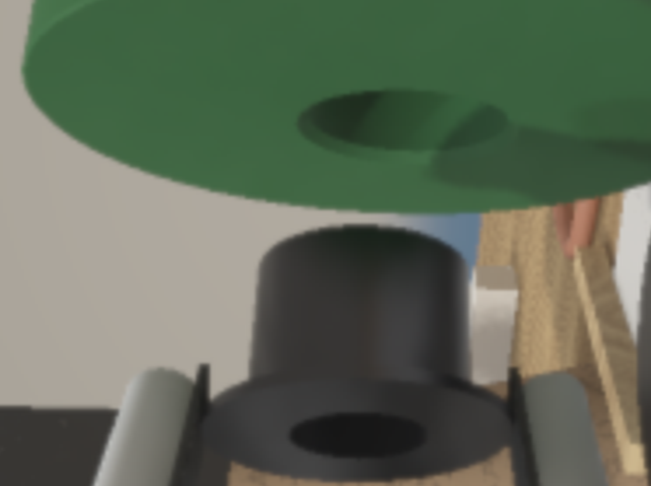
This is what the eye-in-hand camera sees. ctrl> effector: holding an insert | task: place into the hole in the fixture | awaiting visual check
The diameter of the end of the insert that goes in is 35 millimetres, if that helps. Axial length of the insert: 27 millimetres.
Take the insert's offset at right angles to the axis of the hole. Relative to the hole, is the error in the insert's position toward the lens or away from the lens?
Toward the lens

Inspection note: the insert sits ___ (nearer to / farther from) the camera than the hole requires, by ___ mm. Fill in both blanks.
Nearer to, 7.3 mm

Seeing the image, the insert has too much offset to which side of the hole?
The left

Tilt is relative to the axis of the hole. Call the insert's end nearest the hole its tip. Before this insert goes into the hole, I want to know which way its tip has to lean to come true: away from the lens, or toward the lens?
Toward the lens

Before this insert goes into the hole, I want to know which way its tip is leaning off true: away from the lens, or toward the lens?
Away from the lens
